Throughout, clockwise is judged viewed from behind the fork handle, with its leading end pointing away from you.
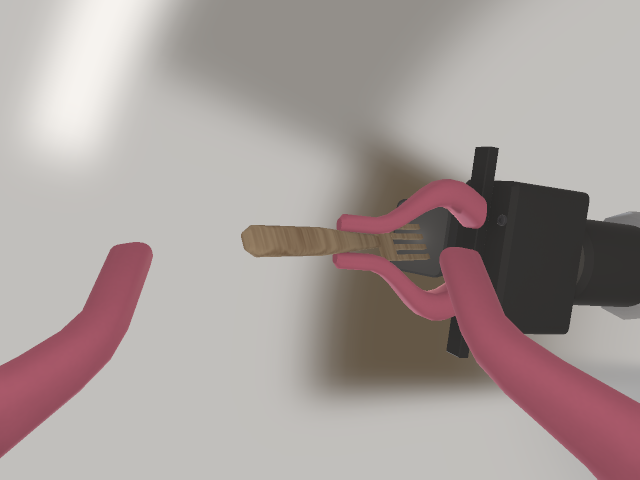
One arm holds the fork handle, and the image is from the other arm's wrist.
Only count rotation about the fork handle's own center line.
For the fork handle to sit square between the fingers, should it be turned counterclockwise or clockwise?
counterclockwise

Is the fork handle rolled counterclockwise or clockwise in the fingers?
clockwise
